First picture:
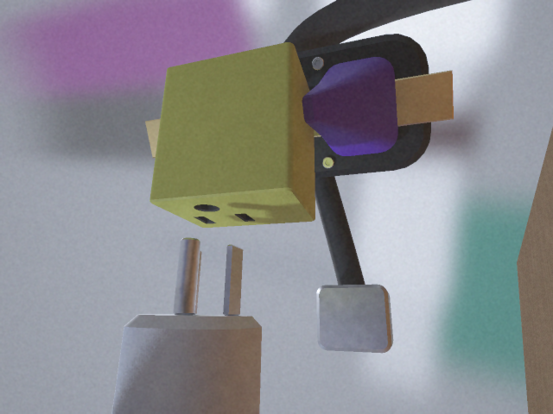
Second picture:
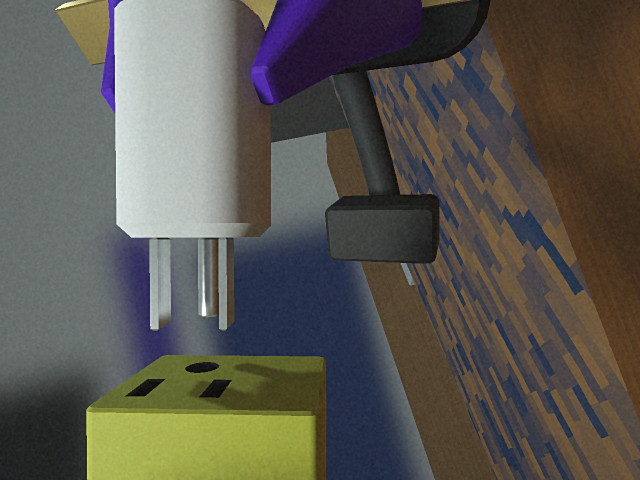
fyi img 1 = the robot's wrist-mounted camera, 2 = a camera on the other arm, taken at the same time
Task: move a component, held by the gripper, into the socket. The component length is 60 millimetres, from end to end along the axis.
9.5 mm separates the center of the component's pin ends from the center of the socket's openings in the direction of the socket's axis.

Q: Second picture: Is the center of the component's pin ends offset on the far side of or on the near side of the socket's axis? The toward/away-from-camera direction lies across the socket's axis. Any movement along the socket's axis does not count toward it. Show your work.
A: The second picture: tip at [201, 321], socket at [191, 377]
The first picture: tip at [203, 243], socket at [216, 214]
Let g be the gap along the axis, d the offset away from the second picture's camera, and s the offset to the right in the second picture
s ≈ 2.0 mm
In the second picture it looks 10.8 mm out along the axis: 0.95 g + 0.32 d = 10.8
In the first picture it looks -2.8 mm across the axis (right is positive): -0.74 d + 0.68 s = -2.8
Solving: g = 9.5 mm, d = 5.6 mm
Final answer: far side
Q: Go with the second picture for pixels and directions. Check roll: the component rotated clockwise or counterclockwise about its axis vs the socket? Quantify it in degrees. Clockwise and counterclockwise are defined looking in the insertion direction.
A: 3 degrees counterclockwise
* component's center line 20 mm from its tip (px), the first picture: [197, 327]
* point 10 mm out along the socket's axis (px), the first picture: [214, 250]
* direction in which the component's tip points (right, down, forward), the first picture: [0.02, -0.96, 0.29]
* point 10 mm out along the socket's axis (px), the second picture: [191, 325]
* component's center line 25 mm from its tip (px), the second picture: [200, 199]
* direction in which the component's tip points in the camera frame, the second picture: [0.00, 1.00, 0.01]
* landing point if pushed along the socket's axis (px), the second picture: [202, 367]
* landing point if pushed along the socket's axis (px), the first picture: [206, 208]
